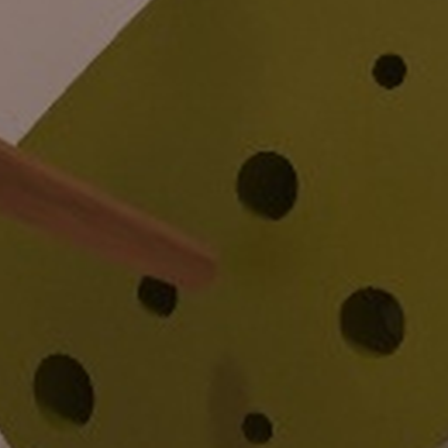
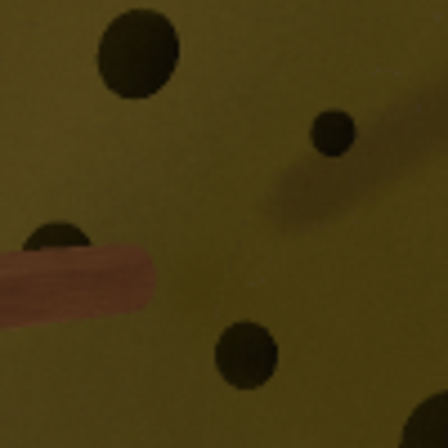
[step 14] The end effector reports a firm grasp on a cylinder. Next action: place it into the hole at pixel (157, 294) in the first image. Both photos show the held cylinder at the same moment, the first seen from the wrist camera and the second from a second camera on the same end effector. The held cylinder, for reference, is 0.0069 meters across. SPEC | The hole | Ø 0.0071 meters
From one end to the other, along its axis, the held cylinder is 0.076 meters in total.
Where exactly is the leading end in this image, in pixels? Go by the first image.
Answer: (195, 266)
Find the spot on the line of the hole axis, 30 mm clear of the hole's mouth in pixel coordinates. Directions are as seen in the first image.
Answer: (40, 311)
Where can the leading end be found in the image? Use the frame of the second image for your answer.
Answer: (129, 277)
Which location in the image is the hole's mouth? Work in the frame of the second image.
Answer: (246, 355)
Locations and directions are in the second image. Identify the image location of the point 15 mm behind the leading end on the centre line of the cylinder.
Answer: (28, 288)
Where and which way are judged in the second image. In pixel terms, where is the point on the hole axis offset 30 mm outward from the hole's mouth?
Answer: (114, 364)
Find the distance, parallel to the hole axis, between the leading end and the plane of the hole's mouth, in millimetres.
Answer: 8.2 mm
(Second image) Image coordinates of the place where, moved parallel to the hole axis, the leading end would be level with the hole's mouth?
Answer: (164, 279)
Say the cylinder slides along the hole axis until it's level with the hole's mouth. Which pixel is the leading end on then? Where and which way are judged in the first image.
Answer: (222, 264)
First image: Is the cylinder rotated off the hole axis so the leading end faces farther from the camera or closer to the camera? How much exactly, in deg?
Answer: farther, 3.6°
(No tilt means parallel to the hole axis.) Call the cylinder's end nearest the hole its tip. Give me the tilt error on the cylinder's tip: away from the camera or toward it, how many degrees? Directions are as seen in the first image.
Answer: Away from the camera, 3.6°
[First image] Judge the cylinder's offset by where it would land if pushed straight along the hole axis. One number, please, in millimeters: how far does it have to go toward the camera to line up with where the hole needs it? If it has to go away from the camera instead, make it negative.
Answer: -11.8 mm
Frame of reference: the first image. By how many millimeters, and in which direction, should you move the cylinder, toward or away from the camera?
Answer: 11.8 mm away from the camera
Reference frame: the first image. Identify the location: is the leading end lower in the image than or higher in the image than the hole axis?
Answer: higher
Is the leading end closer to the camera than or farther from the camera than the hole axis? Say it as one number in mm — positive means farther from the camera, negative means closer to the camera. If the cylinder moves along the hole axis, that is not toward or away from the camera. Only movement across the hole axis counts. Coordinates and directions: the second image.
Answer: 9.4
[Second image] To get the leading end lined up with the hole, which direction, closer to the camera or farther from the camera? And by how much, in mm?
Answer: closer, 9.4 mm
